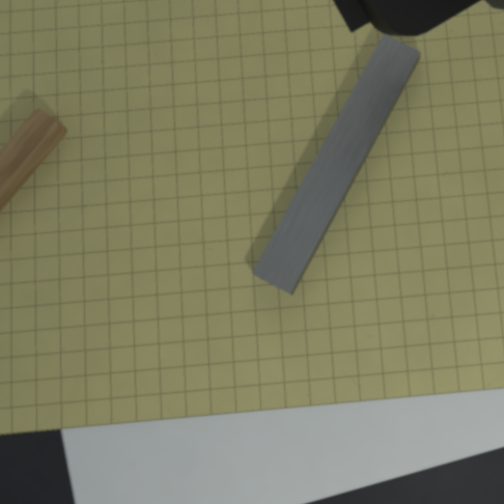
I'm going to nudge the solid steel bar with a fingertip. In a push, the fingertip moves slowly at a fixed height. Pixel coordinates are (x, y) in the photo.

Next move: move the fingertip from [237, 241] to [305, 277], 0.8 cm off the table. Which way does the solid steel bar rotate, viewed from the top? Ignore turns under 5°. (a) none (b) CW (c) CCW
c
